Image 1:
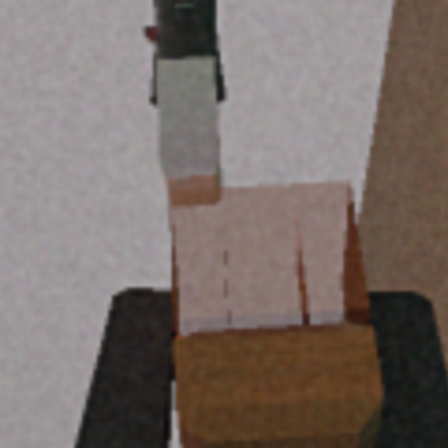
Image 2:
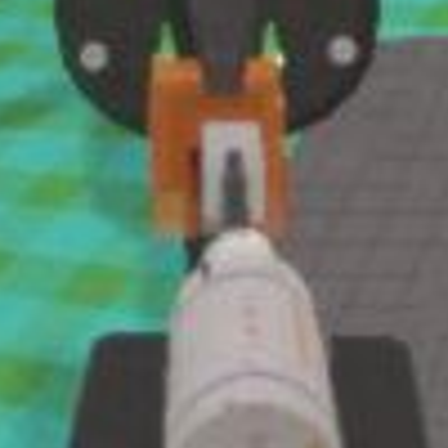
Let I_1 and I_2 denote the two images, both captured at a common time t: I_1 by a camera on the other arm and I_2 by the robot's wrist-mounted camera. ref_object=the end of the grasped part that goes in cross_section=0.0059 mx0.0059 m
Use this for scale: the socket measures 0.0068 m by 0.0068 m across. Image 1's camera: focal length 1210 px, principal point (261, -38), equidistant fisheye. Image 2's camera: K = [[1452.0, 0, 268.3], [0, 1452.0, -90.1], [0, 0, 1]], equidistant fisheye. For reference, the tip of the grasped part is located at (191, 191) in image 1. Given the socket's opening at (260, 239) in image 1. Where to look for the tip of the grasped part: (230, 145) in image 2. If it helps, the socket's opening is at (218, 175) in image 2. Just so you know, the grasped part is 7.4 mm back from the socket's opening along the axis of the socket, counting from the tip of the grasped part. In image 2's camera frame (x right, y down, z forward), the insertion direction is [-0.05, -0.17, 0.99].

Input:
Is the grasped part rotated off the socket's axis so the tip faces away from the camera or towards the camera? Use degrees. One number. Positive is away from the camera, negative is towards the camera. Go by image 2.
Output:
0
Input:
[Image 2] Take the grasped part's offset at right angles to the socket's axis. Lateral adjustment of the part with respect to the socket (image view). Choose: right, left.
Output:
Left
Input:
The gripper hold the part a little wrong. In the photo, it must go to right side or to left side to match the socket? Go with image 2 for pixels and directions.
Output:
Left side
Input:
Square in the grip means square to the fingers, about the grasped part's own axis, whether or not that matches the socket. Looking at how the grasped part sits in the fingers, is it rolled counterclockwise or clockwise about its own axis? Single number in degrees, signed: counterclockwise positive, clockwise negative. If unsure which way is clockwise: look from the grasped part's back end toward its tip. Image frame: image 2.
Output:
0
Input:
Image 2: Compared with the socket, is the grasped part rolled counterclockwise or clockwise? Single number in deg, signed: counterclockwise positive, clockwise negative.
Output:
-2
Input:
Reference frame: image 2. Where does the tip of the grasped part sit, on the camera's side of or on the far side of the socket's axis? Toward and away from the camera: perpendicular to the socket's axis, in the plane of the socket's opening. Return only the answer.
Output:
Camera's side
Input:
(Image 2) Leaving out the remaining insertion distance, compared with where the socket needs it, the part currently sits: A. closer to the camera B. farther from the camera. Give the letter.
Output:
A
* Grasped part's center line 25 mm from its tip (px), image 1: (185, 18)
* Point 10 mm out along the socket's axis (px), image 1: (253, 158)
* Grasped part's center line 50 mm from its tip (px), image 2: (244, 347)
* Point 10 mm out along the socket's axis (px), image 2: (219, 205)
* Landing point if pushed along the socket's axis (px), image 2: (229, 124)
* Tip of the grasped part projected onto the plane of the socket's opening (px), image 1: (194, 252)
